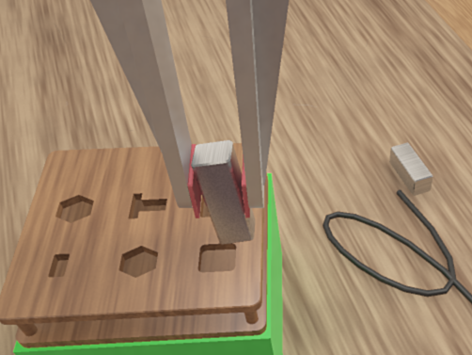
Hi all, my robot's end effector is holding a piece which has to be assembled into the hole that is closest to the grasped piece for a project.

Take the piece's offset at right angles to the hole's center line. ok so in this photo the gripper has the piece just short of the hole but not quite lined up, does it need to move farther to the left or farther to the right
farther to the left

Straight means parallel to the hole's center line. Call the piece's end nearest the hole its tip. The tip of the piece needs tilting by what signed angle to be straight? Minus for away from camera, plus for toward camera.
-9°

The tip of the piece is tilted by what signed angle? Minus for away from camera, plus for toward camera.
+9°

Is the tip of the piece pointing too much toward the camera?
Yes

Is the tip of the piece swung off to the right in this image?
Yes.
